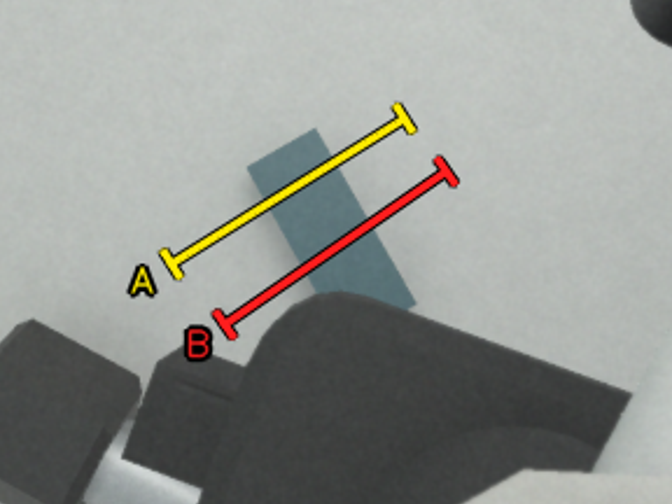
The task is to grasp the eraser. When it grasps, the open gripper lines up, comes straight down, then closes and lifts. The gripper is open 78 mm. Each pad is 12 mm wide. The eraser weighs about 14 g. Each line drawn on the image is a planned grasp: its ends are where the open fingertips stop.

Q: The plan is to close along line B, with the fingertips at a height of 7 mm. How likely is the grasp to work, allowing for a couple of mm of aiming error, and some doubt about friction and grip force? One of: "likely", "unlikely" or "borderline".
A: likely
